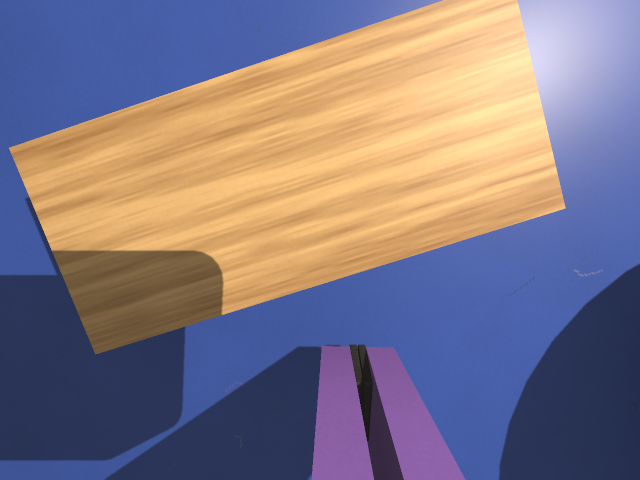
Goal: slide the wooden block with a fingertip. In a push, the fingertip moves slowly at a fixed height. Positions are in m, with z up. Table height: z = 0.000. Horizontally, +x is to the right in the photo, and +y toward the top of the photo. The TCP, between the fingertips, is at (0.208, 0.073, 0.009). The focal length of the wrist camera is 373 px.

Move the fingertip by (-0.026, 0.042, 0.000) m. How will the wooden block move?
It slides, and turns clockwise by about 25° (seen from above).
